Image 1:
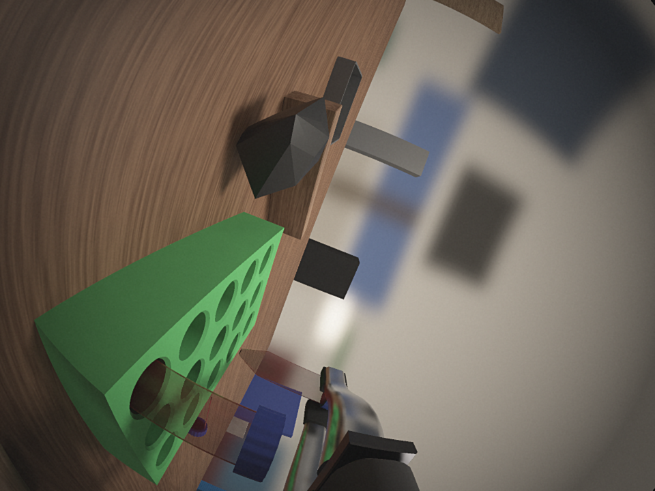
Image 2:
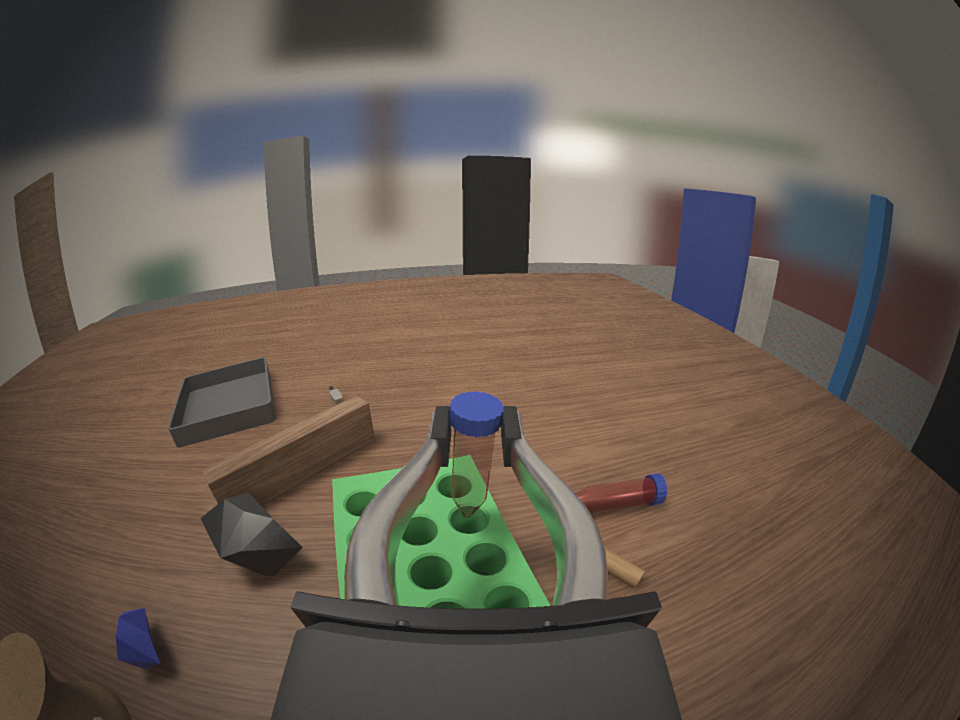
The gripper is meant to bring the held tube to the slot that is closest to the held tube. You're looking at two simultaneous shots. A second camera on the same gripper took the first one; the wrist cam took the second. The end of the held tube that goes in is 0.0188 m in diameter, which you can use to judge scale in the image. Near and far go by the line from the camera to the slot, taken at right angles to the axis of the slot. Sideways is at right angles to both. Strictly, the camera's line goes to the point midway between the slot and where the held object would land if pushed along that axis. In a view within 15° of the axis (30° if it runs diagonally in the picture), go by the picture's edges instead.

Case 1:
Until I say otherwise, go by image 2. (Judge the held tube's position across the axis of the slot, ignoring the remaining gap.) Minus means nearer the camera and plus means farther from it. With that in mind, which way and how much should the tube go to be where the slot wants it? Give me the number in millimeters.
+3 mm
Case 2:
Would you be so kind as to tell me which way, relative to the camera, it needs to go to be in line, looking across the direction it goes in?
Away from the camera
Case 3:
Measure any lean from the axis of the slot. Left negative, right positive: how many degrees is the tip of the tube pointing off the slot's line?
-4°
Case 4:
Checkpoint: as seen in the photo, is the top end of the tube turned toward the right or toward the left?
right
